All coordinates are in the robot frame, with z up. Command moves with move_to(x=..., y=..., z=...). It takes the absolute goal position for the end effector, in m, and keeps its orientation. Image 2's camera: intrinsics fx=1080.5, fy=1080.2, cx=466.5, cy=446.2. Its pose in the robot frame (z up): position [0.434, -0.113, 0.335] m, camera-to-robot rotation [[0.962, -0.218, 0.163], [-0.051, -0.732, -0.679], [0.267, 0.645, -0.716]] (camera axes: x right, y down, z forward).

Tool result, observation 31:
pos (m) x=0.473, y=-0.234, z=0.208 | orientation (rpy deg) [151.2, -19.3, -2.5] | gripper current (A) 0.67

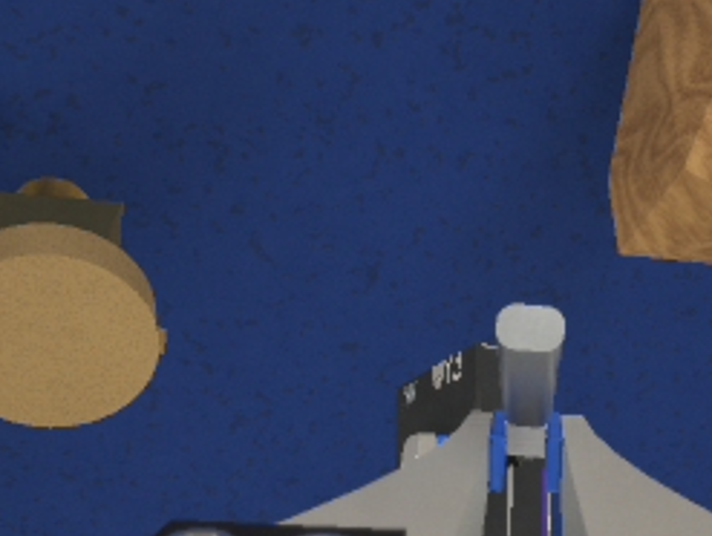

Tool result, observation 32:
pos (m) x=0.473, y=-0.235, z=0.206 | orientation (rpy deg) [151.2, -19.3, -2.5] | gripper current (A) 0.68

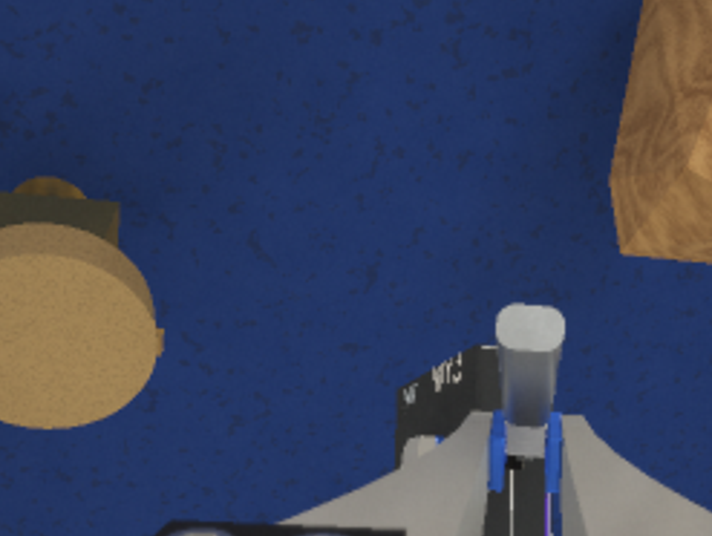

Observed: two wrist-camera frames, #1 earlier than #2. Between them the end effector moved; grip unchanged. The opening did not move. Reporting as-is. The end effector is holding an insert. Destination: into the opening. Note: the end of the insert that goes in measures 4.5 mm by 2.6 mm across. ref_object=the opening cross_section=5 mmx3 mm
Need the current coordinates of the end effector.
x=0.473, y=-0.235, z=0.206

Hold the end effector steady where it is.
move_to(x=0.473, y=-0.235, z=0.206)
